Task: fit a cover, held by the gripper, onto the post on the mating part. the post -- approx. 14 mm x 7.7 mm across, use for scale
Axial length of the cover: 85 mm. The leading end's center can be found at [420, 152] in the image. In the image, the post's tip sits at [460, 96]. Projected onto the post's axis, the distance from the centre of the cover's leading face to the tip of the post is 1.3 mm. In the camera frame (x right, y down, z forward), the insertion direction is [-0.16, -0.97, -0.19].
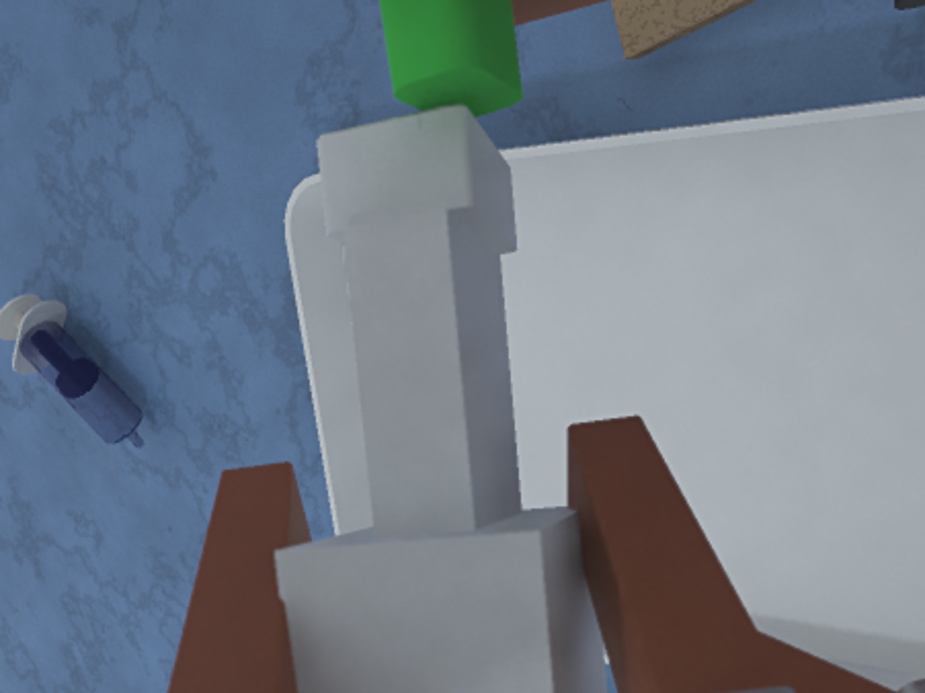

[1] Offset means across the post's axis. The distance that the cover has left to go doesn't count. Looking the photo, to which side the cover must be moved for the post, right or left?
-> Right
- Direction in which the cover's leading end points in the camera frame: [-0.10, -0.99, -0.11]
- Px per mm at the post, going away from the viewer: 3.7
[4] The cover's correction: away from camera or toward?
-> Toward the camera.
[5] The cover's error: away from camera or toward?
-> Away from the camera.
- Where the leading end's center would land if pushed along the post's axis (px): [418, 138]
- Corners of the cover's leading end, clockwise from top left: [312, 135], [463, 99], [512, 167], [387, 193]
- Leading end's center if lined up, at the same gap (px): [463, 112]
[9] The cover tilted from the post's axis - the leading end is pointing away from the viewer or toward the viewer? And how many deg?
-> 4.8° away
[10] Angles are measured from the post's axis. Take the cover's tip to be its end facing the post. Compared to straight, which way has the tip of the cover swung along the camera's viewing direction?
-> Away from the camera
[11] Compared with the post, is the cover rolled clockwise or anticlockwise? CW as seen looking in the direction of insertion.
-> Clockwise
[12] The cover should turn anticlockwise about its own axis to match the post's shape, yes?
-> Yes
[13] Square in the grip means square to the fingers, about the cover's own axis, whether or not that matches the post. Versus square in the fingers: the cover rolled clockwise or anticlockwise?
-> Anticlockwise
